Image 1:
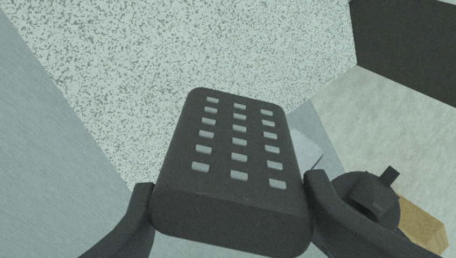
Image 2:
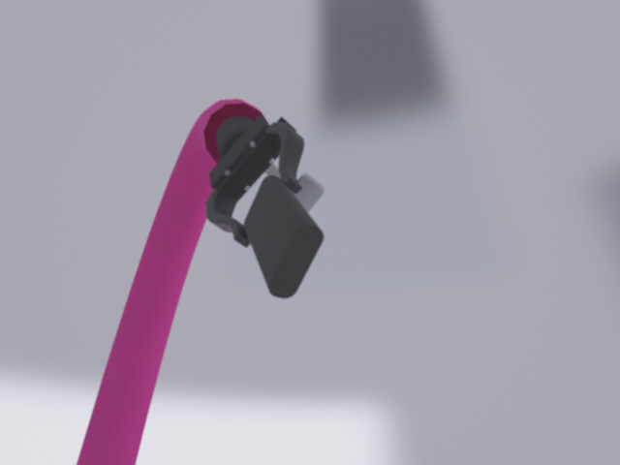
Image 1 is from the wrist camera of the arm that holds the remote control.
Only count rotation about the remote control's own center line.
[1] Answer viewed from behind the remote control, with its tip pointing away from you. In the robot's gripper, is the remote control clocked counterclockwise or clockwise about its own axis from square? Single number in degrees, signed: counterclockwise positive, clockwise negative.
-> -17
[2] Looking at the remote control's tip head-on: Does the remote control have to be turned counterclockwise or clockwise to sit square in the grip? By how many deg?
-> 17° clockwise
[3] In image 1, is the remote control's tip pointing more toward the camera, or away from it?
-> away
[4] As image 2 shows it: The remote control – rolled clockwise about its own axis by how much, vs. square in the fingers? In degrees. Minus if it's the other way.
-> -17
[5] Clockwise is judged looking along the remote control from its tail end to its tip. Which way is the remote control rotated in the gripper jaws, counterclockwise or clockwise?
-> clockwise
